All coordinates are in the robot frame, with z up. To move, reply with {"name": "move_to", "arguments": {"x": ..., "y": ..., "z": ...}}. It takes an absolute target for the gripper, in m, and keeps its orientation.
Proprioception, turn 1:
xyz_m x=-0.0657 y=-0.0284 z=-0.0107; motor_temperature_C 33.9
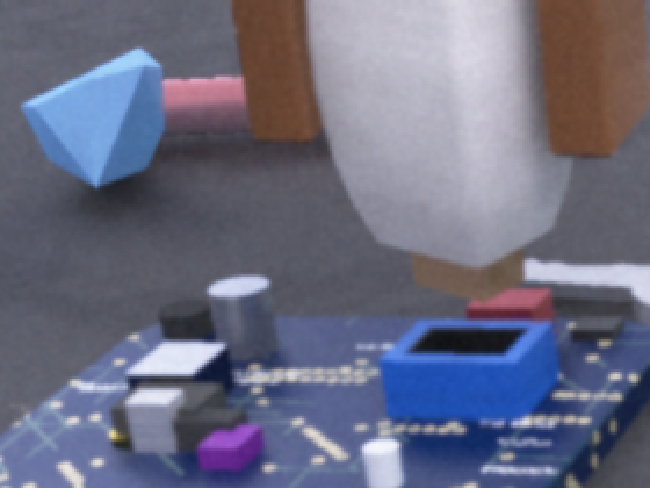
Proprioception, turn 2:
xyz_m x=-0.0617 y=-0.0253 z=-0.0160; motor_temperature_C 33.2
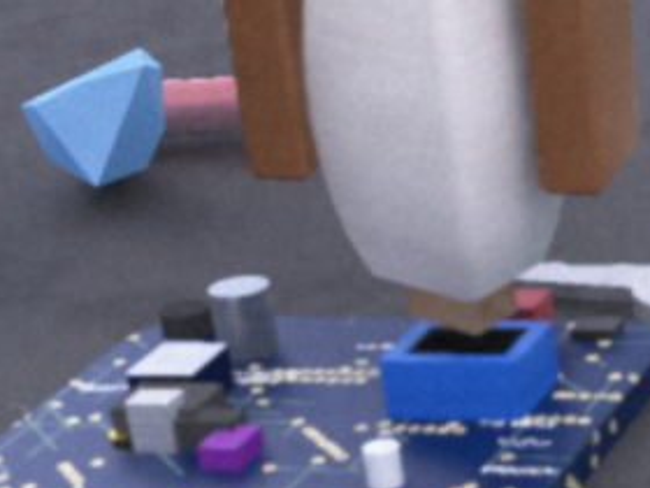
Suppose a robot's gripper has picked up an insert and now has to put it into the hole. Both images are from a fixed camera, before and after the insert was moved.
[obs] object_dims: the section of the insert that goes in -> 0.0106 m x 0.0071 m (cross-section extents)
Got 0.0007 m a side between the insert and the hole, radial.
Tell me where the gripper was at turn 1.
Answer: x=-0.0657 y=-0.0284 z=-0.0107
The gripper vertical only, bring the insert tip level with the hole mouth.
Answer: {"name": "move_to", "arguments": {"x": -0.0617, "y": -0.0253, "z": -0.0192}}
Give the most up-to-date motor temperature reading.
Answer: 33.2 C
